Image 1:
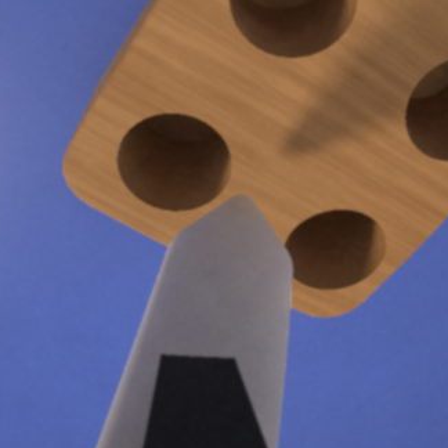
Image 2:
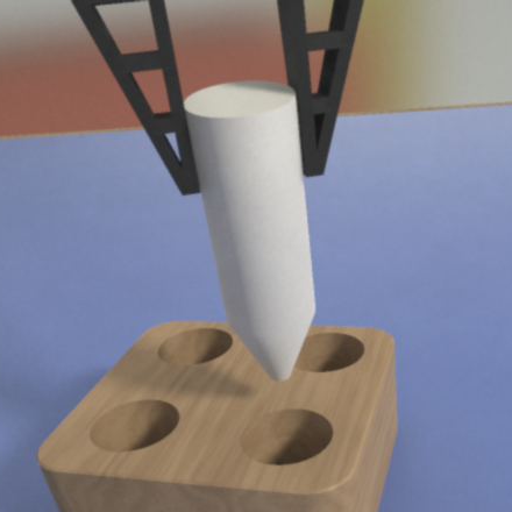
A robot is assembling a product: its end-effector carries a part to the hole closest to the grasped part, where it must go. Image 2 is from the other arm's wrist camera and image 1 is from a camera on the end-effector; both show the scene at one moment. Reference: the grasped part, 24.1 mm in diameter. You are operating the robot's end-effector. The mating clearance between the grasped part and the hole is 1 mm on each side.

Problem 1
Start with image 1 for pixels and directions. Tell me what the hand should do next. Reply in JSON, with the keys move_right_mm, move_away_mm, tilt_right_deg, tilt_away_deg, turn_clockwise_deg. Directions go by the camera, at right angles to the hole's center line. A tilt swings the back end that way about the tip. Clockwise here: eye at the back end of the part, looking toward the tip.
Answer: {"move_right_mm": -15.5, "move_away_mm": -2.9, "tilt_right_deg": 7, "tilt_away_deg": 1, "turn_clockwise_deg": 0}
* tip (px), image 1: (241, 206)
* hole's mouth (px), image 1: (173, 164)
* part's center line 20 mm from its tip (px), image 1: (229, 265)
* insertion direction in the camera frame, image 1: [0.07, -0.41, 0.91]
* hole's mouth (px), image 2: (286, 435)
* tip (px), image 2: (280, 374)
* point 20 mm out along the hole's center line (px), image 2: (277, 374)
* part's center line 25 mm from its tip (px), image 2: (269, 300)
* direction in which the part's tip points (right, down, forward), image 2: [0.06, 0.74, 0.67]
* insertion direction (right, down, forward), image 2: [0.08, 0.81, 0.58]
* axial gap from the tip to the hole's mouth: 10.3 mm
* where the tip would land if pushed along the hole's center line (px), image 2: (284, 404)
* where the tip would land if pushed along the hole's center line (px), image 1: (241, 180)
